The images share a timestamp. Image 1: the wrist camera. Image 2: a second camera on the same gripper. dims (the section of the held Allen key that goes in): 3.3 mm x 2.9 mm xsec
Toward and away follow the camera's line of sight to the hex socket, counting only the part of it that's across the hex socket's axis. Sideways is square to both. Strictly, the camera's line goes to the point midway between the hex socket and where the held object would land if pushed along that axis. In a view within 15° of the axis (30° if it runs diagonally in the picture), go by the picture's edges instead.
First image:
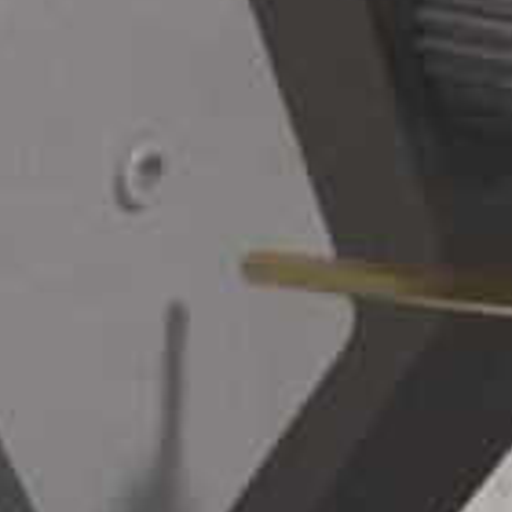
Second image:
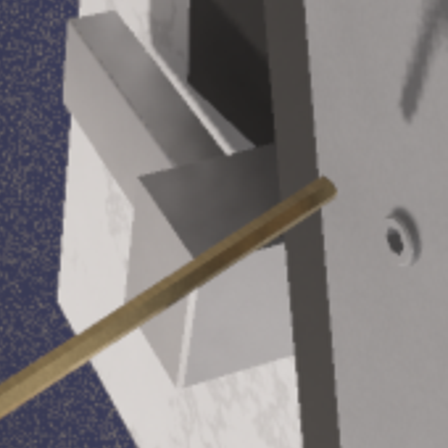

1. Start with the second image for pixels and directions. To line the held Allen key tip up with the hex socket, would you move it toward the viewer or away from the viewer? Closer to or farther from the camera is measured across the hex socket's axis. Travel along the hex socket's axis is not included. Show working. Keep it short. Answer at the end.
The second image: tip at (330, 186), hex socket at (394, 240)
The first image: tip at (251, 267), hex socket at (151, 172)
Let g be the gap along the axis, d the offset away from the second image's camera, and s the offset downward in the second image
s ≈ -8.8 mm
In the second image it looks 5.6 mm out along the axis: 0.86 g + 0.5 d + 0.01 s = 5.6
In the first image it looks 6.4 mm across the axis (down is positive): -0.98 d - 0.2 s = 6.4
Solving: g = 9.4 mm, d = -4.7 mm
Final answer: away

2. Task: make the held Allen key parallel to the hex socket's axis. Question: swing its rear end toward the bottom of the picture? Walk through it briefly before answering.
Tip at (330, 186)
30 mm back along its center line: (142, 308)
If it were straight, that would be at (118, 241)
The difference has a component of 71.2 px toward the bottom of the picture
At about 8.43 px/mm, that's 71.2 / 8.43 = 8.4 mm
Its rear end leans asin(8.4 / 30) = 16° that way, so its tip points toward the top of the picture
Final answer: no

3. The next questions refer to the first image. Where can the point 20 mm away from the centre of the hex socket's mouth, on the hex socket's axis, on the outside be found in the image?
(318, 213)

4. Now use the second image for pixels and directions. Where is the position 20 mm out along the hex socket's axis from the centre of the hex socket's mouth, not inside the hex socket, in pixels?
(262, 277)

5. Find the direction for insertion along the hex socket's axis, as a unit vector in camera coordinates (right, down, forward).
[0.93, -0.17, 0.32]

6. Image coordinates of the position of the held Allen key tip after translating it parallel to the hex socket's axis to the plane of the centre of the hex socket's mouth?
(391, 170)

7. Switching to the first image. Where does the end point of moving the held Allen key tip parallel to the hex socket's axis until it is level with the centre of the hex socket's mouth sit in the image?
(176, 247)

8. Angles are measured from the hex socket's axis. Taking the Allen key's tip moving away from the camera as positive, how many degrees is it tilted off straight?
16°

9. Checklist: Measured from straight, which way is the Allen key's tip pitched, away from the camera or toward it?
The tip is pitched 16° away from the camera.

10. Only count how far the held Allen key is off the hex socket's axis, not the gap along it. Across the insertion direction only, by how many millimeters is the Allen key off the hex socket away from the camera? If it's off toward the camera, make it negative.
+7.8 mm

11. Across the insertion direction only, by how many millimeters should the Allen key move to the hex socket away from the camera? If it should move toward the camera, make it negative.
-7.8 mm
